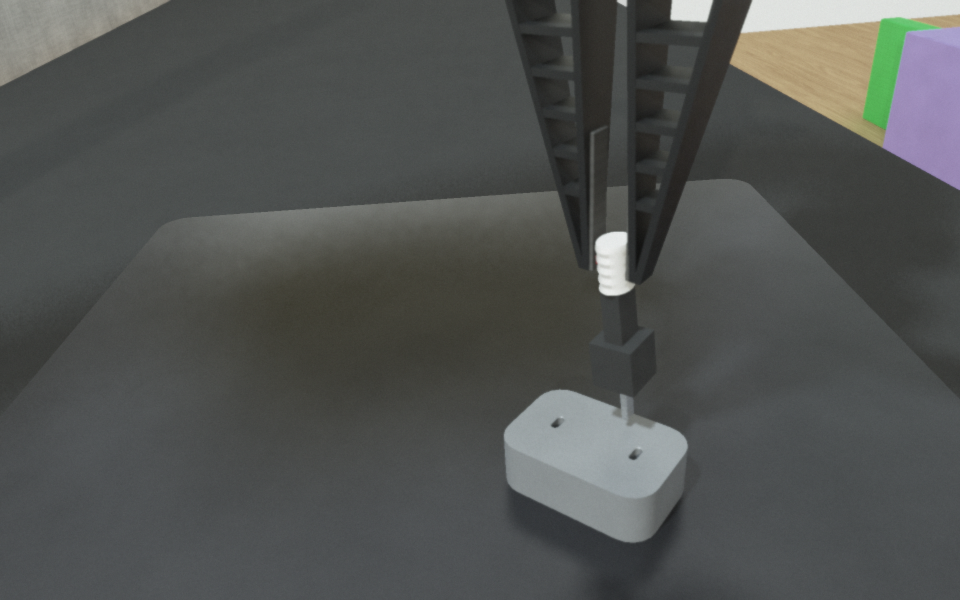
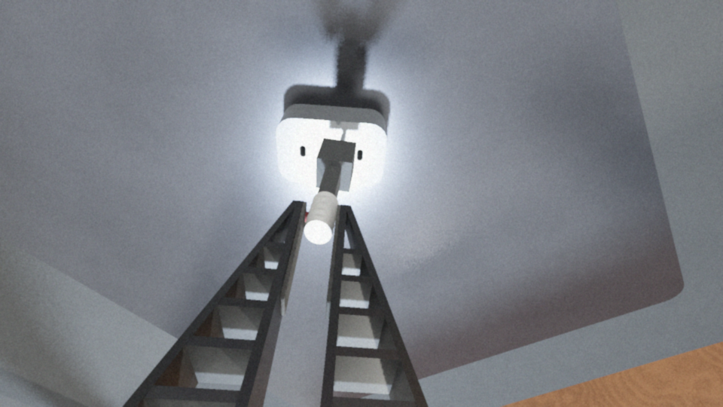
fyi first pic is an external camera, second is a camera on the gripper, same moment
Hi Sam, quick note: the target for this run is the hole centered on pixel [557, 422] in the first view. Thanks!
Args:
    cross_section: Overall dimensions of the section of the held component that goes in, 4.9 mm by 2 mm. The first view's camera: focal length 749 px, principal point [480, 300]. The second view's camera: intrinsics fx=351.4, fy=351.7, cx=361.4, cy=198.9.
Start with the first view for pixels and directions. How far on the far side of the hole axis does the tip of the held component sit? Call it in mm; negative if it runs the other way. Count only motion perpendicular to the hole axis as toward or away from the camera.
-0.4
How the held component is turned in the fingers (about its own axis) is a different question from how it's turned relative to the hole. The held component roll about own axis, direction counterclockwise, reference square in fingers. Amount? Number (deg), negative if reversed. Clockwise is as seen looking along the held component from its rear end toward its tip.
0
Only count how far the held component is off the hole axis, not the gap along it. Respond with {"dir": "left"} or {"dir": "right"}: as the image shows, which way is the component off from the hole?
{"dir": "right"}
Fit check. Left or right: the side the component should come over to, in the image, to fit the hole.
Left
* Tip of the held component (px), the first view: [628, 415]
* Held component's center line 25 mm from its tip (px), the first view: [622, 343]
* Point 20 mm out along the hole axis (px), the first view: [556, 366]
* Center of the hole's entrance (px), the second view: [302, 151]
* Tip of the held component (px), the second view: [343, 138]
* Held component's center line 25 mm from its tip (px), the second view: [334, 172]
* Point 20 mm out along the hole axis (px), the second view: [295, 175]
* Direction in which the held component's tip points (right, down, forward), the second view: [0.10, -0.63, 0.77]
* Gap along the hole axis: 3.7 mm
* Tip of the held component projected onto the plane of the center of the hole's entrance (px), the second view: [344, 134]
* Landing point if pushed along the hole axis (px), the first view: [627, 425]
